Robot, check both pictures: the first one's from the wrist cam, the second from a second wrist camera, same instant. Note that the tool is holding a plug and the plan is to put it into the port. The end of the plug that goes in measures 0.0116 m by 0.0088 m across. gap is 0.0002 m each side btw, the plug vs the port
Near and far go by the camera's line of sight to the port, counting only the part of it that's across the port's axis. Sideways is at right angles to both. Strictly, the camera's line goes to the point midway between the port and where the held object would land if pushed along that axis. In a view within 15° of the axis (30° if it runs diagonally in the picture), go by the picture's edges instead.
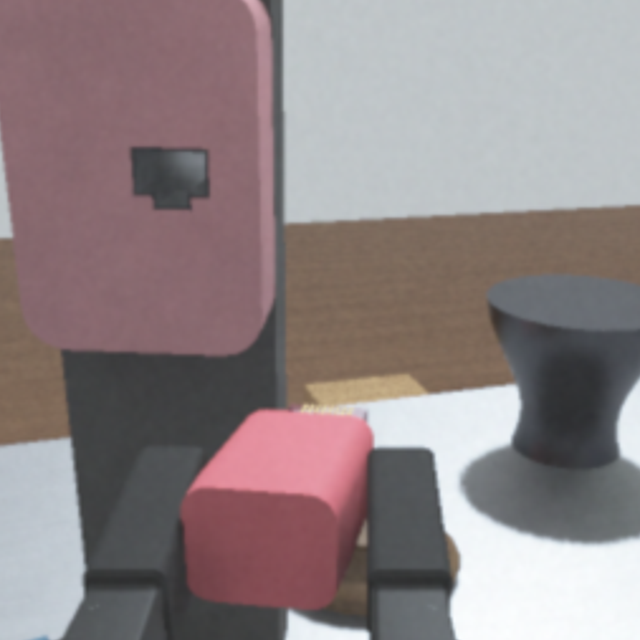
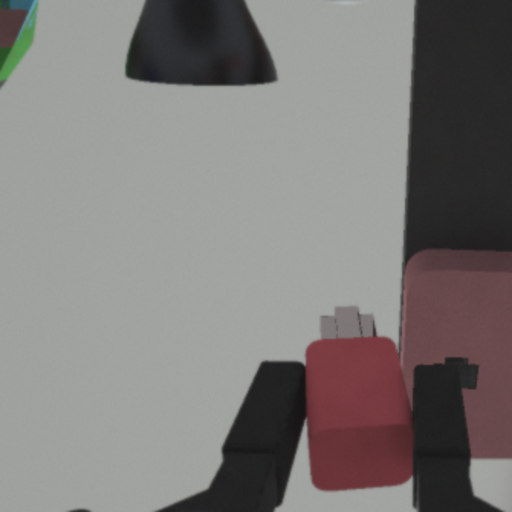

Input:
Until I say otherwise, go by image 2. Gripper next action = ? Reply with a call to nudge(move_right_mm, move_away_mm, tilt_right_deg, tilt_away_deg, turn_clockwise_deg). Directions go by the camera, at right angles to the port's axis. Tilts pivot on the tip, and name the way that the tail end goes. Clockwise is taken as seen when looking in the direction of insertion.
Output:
nudge(26.4, 35.2, -6, -6, 1)
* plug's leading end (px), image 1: (330, 426)
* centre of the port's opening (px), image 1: (170, 172)
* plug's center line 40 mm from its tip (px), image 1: (263, 541)
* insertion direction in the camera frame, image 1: [0.04, -0.39, 0.92]
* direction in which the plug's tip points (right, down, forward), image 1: [0.15, -0.30, 0.94]
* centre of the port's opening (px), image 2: (455, 376)
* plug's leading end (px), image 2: (346, 327)
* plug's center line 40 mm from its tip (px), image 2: (362, 451)
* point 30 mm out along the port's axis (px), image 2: (467, 438)
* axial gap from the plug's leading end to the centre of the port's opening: 32.7 mm
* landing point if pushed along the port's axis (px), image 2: (352, 272)
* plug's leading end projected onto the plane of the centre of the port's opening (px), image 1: (343, 352)
